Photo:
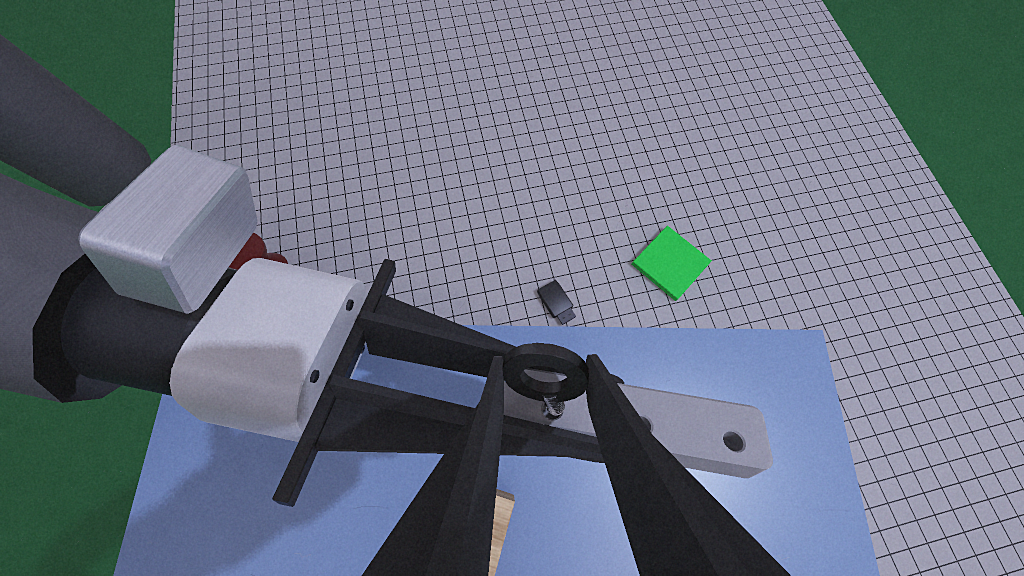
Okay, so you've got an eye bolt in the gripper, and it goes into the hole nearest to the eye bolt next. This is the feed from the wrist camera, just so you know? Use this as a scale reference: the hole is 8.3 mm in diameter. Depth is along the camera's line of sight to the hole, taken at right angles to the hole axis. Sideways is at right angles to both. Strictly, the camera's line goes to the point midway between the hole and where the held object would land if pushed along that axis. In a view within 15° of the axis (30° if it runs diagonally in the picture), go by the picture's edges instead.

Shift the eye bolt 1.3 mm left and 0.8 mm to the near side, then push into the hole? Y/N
No. Tilt the eye bolt's tail end 19 degrees right and 3 degrees to the near side, pivoting on its tip. Then make that move, and push it straight in.
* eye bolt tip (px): [556, 407]
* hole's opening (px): [552, 409]
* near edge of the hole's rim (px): [549, 418]
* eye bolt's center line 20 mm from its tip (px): [547, 381]
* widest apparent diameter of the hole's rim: 20 px
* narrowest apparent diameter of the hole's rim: 18 px
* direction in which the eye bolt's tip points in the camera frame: [0.24, 0.71, 0.67]
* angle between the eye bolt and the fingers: 56 degrees
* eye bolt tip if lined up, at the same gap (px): [552, 408]
